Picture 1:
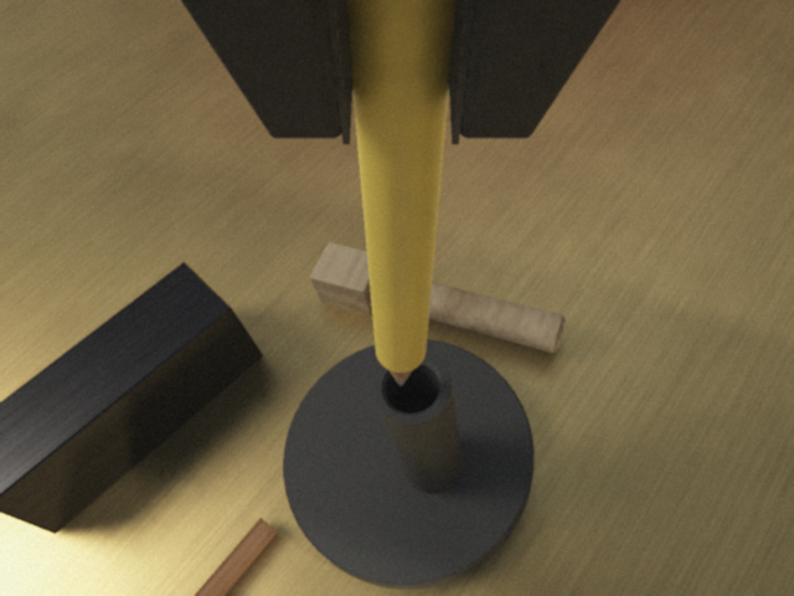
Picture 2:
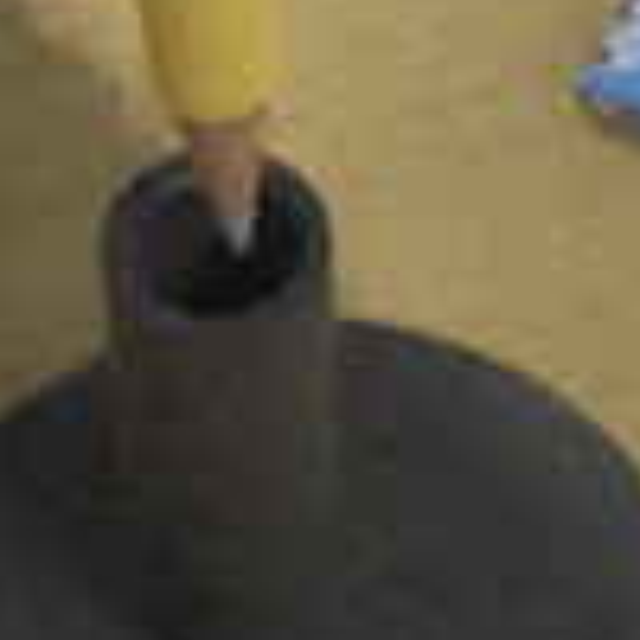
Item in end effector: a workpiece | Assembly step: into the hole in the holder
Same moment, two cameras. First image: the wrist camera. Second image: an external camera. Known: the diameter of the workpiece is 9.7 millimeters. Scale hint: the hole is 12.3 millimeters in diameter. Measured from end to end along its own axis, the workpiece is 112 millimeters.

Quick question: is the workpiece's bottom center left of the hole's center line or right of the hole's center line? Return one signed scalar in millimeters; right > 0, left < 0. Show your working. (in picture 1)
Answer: Bottom at [400, 383], hole at [412, 386]
Gap along the axis ≈ 1.4 mm
Pushed straight in, it lands at [401, 386]
Its miss has a component of 10.0 px left
Scale that way ≈ 4.52 px/mm
Offset = 10.0 / 4.52 = 2.2 mm
Final answer: -2.2

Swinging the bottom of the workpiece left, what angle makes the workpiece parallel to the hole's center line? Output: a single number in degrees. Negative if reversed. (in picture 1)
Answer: -6

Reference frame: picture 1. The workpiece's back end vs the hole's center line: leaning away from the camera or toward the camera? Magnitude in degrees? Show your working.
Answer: Bottom at [400, 383]
50 mm back along its center line: [400, 264]
If it were straight, that would be at [358, 244]
The difference has a component of 29.1 px toward the camera
At about 5.21 px/mm, that's 29.1 / 5.21 = 5.6 mm
Its back end leans asin(5.6 / 50) = 6° that way, so its bottom points away from the camera
Final answer: Toward, 6 degrees

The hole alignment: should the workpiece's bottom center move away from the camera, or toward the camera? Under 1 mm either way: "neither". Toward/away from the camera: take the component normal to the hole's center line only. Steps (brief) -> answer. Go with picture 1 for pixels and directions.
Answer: Picture 1: bottom at [400, 383], hole at [412, 386]
Picture 2: bottom at [239, 246], hole at [216, 241]
Let g be the gap along the axis, d the offset away from picture 1's camera, and s the offset to the right in picture 1
s ≈ -2.2 mm
In picture 1 it looks 1.2 mm out along the axis: 0.44 g + 0.9 d + 0.02 s = 1.2
In picture 2 it looks -0.5 mm out along the axis: 0.57 g - 0.75 d + 0.34 s = -0.5
Solving: g = 1.4 mm, d = 0.7 mm
Final answer: neither
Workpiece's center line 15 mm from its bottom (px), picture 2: [220, 107]
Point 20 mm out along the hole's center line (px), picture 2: [205, 83]
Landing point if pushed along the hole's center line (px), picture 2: [240, 257]

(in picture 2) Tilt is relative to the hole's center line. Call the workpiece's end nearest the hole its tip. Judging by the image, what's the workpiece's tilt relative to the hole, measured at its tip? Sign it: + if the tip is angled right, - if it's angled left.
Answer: 3°
